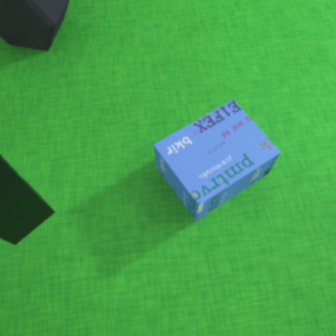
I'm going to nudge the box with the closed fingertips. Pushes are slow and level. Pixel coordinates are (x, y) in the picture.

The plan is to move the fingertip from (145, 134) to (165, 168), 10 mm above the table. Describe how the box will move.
It slides, and turns counterclockwise by about 20° (seen from above).
